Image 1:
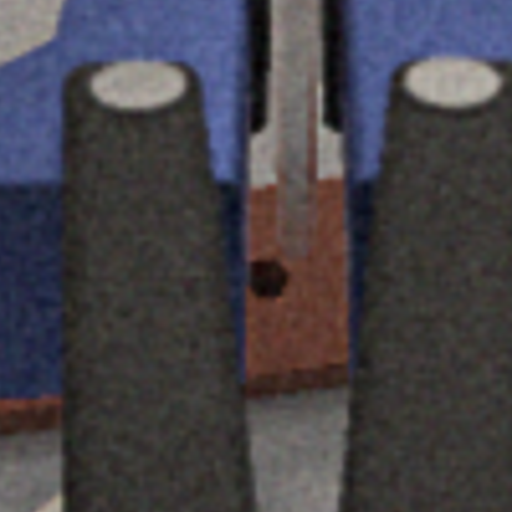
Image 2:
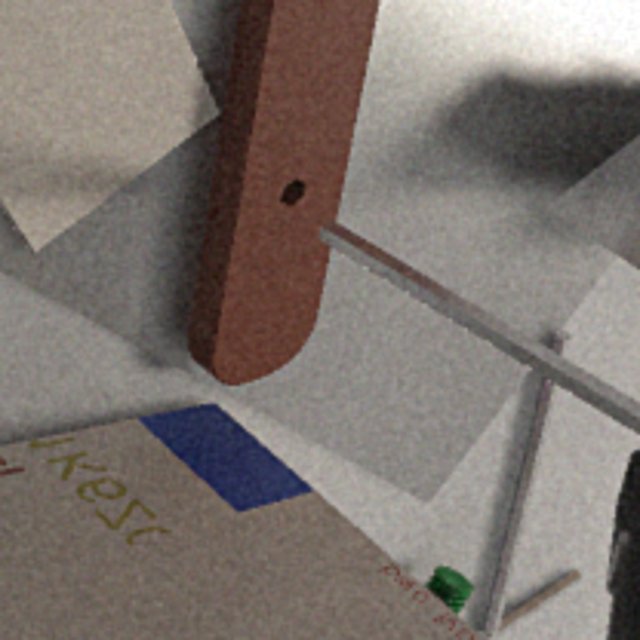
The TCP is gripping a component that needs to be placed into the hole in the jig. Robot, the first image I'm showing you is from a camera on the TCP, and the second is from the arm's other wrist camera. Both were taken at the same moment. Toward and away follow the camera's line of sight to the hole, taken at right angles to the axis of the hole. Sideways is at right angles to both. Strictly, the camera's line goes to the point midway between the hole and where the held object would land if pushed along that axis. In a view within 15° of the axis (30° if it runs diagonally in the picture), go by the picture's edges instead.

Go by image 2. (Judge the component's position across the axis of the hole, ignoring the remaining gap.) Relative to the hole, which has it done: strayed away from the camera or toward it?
away
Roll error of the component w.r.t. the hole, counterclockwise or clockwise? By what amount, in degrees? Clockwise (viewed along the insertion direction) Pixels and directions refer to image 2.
Hard to tell from this view: somewhere between 35° clockwise and 1° clockwise. A closer look or another angle would help.
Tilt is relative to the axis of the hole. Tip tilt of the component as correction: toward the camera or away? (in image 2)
As correction, the tip should be tilted 5° toward the camera.
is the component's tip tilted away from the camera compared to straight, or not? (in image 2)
yes
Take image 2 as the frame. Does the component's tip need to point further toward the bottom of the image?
No
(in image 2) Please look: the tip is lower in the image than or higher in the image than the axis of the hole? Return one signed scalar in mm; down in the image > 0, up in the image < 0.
1.2
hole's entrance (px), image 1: (266, 279)
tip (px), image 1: (296, 242)
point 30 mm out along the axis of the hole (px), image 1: (304, 133)
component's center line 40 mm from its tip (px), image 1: (295, 45)
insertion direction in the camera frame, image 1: [-0.12, 0.56, 0.82]
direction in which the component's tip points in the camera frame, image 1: [-0.02, 0.53, 0.85]
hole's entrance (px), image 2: (293, 193)
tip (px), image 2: (327, 231)
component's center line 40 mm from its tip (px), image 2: (561, 372)
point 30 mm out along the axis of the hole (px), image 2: (457, 314)
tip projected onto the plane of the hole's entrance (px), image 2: (293, 205)
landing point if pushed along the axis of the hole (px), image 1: (288, 271)
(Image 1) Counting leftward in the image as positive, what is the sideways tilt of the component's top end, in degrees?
5°
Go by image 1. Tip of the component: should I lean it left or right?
Left.
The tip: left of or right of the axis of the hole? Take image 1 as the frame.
right
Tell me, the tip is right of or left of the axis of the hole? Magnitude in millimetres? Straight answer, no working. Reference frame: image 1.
right, 1.6 mm
